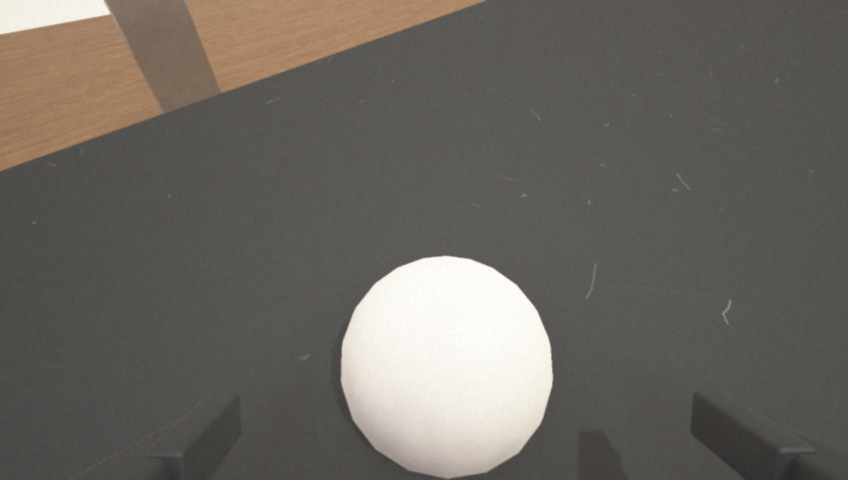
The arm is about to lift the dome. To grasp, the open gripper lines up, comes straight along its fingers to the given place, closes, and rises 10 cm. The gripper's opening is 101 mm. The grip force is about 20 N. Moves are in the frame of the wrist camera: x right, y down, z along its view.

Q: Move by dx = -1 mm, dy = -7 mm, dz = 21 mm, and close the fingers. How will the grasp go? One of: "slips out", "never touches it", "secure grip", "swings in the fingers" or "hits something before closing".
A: slips out

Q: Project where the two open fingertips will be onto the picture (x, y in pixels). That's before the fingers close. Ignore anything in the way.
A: (275, 353) and (630, 352)

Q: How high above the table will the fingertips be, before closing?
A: 21 mm
